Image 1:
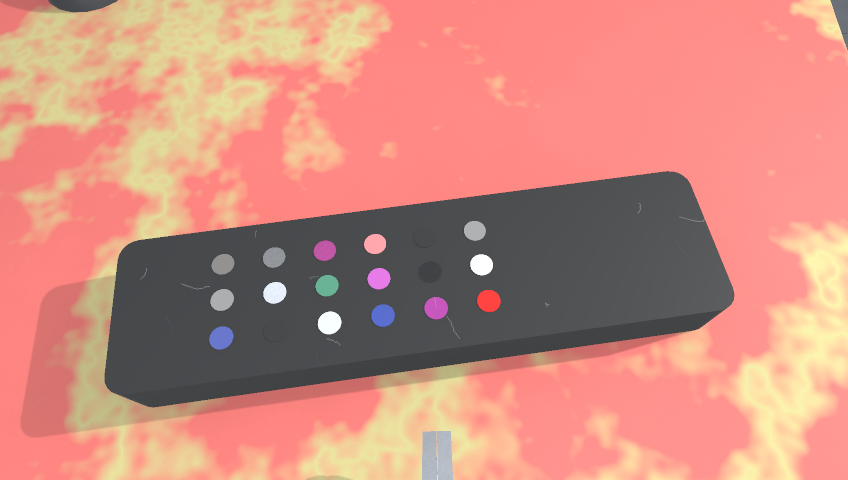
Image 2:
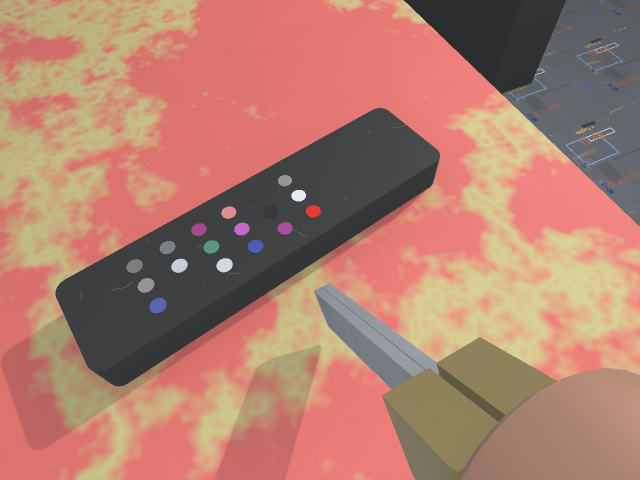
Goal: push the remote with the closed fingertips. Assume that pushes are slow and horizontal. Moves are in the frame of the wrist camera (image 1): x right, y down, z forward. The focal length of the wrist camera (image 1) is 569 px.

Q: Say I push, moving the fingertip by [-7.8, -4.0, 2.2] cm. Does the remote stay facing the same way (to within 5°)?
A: No.

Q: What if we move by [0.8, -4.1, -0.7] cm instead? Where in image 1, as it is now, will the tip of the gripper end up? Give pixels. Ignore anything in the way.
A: [467, 310]

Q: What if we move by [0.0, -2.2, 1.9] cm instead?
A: [435, 359]
